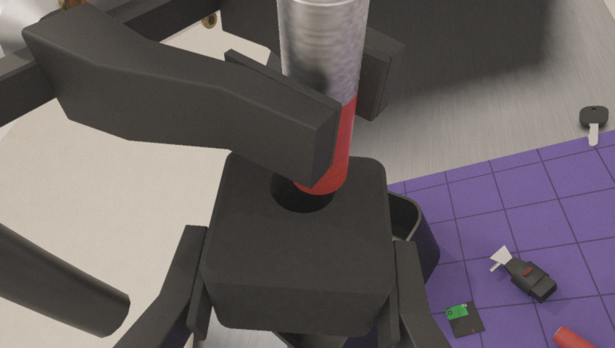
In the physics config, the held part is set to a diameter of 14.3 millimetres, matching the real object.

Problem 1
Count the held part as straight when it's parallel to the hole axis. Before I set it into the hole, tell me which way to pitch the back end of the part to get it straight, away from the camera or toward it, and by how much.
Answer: Away from the camera by 5°
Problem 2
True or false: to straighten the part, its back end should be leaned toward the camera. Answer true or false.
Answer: false
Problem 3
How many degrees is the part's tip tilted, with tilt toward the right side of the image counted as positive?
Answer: 3°
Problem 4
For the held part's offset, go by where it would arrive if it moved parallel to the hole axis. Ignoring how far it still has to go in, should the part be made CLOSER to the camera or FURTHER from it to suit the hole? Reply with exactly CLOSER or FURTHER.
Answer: CLOSER
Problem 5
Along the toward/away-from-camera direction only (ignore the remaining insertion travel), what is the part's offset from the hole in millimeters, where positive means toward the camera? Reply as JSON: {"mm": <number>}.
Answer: {"mm": -1.3}
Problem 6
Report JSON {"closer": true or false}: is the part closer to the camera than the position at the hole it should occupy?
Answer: {"closer": false}
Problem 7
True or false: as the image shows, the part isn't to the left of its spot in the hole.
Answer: True
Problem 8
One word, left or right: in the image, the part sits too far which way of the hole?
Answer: right
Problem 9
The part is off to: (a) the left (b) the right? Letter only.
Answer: b
